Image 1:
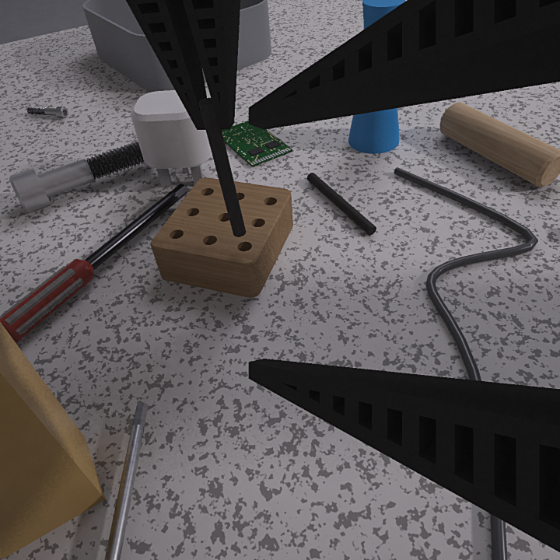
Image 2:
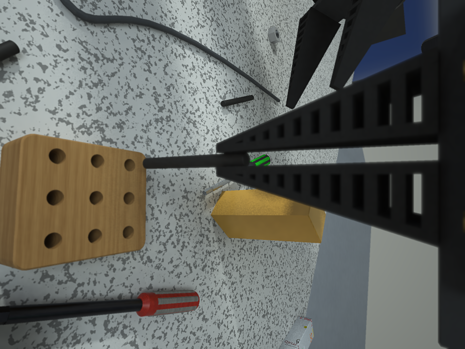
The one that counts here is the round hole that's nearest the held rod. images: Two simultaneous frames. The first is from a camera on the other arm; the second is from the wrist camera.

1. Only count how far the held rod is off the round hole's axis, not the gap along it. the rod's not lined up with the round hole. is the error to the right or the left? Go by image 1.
to the left
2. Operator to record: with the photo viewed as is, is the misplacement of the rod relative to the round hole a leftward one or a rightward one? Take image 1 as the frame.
Leftward
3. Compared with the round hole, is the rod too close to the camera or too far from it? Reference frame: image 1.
Too close
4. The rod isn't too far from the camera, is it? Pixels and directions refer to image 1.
No, it isn't.
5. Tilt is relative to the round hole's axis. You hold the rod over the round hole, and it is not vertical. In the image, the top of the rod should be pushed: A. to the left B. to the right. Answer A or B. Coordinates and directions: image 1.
B
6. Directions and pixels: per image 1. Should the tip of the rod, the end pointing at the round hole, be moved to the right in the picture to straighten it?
No
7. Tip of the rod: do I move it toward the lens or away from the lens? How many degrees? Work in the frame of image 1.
Away from the lens, 2°
